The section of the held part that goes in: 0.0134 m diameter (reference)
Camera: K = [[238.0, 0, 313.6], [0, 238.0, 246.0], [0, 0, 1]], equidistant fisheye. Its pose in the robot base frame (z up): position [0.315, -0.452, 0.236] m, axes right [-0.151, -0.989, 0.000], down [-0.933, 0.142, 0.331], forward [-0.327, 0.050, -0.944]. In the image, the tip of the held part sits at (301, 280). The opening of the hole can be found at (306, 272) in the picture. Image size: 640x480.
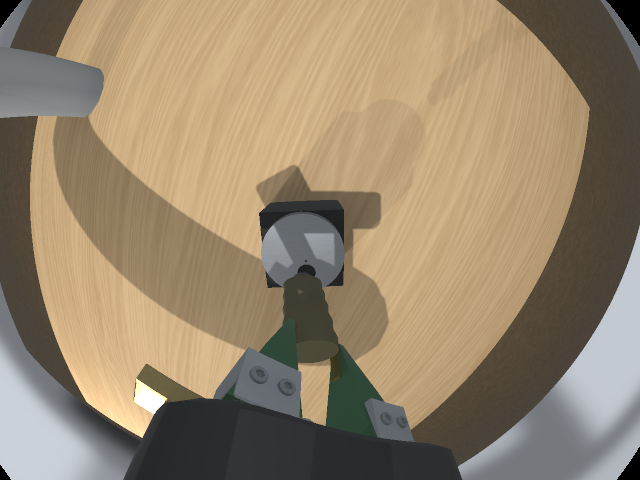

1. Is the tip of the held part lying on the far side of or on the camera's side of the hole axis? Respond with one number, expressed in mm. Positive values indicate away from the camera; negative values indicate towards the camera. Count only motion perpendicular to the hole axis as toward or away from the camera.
-7

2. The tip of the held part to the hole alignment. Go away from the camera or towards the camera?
away

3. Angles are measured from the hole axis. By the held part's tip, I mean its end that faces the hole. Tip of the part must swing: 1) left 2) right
2

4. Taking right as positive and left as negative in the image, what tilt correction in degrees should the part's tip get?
6°

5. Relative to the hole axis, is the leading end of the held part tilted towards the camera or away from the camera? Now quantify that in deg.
away, 1°

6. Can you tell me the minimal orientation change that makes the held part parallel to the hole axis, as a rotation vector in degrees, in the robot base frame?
[-6, 0, 0]

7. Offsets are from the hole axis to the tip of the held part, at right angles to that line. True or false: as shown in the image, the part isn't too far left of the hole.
False

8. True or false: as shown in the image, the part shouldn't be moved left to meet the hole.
True

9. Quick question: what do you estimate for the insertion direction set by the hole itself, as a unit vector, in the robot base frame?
[0.00, 0.00, -1.00]

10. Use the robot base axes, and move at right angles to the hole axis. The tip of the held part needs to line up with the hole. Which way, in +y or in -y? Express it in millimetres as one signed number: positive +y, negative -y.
-1

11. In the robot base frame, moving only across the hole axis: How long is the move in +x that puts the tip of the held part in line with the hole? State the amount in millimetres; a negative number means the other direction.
-8
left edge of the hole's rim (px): (298, 272)
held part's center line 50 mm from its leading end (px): (307, 325)
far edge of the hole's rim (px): (305, 280)
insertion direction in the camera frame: [0.00, -0.33, 0.94]
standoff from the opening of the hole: 28 mm
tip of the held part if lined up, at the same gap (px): (305, 289)
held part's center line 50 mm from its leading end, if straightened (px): (297, 326)
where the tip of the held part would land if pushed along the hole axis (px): (303, 264)
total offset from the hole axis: 8 mm
